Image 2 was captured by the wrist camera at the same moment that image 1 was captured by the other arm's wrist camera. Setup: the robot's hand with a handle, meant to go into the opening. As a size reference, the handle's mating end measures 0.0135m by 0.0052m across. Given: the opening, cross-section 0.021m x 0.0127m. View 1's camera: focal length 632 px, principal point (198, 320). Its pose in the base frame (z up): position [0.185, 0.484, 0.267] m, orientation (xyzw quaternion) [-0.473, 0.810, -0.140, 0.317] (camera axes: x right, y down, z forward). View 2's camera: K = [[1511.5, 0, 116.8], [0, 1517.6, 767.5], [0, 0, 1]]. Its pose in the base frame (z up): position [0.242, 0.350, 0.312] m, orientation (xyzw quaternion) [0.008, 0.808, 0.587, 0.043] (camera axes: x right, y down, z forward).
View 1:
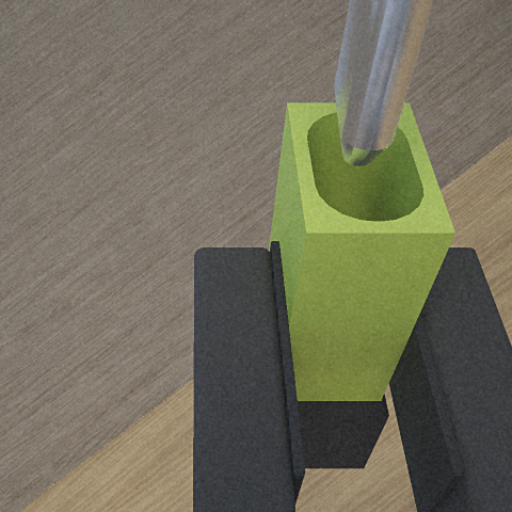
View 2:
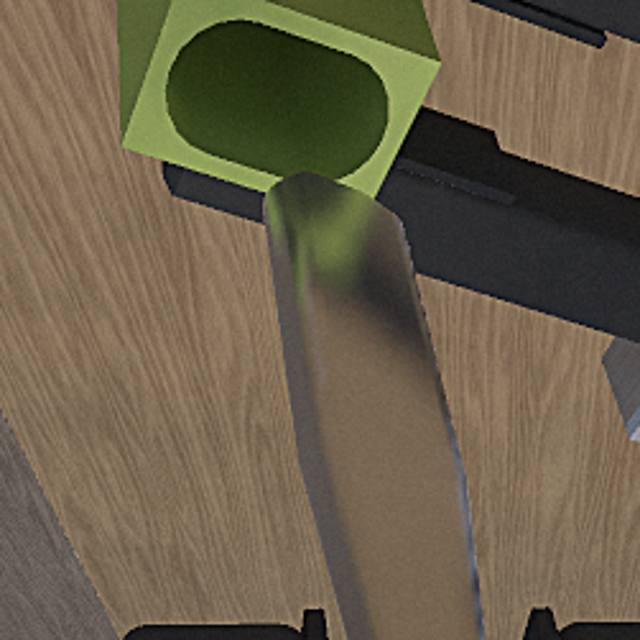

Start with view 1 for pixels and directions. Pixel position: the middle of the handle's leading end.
(355, 142)
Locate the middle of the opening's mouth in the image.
(363, 161)
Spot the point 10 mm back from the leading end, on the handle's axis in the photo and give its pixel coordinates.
(375, 54)
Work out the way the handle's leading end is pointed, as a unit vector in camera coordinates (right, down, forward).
[0.00, 0.61, 0.79]
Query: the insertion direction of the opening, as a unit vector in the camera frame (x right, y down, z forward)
[0.00, 0.61, 0.79]
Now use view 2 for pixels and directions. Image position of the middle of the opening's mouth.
(278, 105)
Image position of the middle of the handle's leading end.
(329, 196)
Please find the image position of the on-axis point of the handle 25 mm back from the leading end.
(361, 360)
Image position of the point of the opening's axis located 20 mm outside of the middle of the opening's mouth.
(297, 223)
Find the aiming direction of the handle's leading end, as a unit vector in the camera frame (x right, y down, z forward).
[-0.01, -0.77, 0.64]
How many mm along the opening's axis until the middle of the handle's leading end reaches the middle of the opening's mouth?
7.1 mm
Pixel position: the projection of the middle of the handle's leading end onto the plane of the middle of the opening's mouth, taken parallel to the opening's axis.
(321, 156)
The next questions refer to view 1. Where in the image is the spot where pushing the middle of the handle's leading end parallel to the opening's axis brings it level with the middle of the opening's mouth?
(343, 193)
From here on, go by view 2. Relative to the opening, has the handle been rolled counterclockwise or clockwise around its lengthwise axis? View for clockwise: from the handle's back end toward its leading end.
Clockwise
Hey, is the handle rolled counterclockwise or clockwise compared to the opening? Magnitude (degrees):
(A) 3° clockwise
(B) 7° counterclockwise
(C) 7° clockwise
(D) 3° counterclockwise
A
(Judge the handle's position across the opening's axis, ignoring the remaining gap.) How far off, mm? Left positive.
-3.0 mm
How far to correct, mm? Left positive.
3.0 mm
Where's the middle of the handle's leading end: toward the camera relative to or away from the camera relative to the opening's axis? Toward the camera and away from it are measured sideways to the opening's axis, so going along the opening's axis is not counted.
Away
